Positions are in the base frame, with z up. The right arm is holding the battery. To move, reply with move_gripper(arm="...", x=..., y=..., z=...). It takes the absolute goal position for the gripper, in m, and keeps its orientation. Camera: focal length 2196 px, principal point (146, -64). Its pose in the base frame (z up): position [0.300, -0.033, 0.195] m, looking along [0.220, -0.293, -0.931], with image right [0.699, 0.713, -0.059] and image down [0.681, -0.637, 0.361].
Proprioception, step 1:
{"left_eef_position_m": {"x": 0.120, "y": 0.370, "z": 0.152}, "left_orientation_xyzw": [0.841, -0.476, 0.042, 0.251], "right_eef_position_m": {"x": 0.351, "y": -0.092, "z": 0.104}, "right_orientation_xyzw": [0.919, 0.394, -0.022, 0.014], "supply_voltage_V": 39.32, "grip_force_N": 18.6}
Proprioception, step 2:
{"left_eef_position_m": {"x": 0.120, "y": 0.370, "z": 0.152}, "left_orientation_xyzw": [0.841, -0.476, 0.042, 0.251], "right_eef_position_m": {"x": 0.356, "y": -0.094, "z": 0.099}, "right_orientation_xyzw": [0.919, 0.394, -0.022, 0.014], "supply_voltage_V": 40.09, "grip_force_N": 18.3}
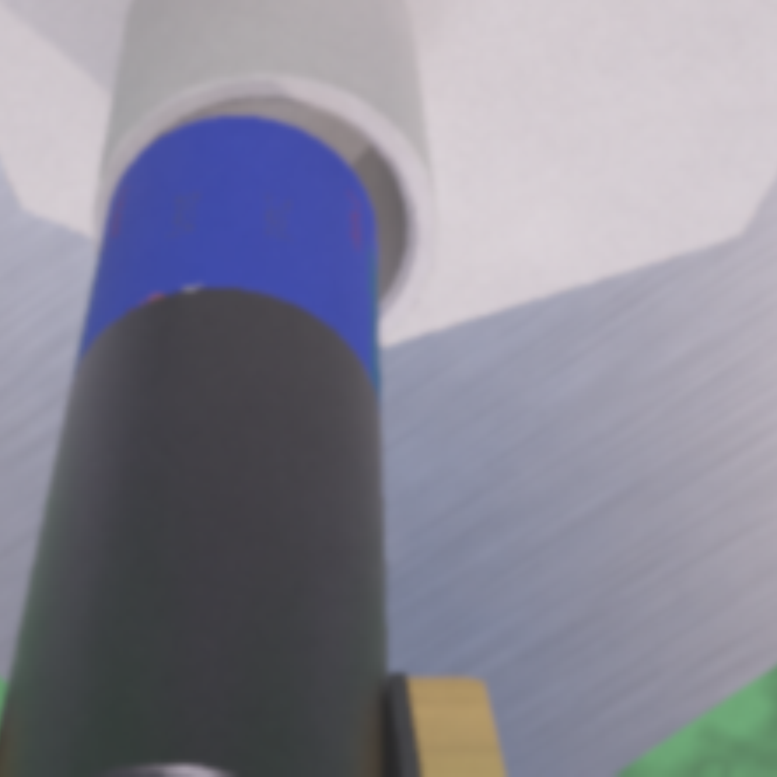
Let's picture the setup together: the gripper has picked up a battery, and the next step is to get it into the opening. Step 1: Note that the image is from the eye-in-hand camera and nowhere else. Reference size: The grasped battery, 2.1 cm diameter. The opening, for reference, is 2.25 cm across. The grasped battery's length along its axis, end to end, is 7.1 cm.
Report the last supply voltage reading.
40.09 V
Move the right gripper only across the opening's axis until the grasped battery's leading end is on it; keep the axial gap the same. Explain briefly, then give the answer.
Now at {"x": 0.356, "y": -0.094, "z": 0.099}
Move by {"x": 0.002, "y": 0.001, "z": 0.000}
x: 0.356 + 0.002 = 0.358
y: -0.094 + 0.001 = -0.093
z: 0.099 + 0.000 = 0.099
Answer: move_gripper(arm="right", x=0.358, y=-0.093, z=0.099)
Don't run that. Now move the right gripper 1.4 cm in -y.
move_gripper(arm="right", x=0.356, y=-0.108, z=0.099)
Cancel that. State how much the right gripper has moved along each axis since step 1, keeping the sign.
{"x": 0.005, "y": -0.002, "z": -0.005}
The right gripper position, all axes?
{"x": 0.356, "y": -0.094, "z": 0.099}
